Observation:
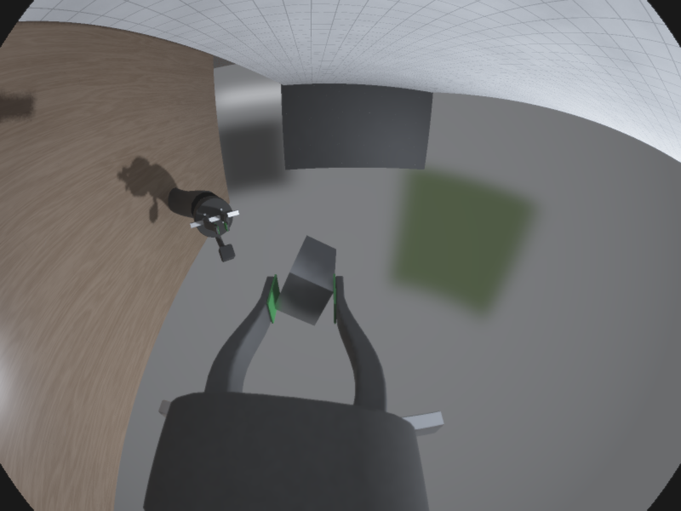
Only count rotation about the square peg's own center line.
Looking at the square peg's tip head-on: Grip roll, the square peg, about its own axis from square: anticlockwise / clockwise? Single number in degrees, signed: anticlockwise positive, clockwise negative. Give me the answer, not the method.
27
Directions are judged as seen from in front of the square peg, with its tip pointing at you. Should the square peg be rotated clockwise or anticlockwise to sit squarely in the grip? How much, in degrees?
27 degrees clockwise
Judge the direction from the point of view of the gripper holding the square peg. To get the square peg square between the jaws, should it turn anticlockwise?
yes
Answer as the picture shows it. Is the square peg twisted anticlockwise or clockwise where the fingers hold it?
clockwise
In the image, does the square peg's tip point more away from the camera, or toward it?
away
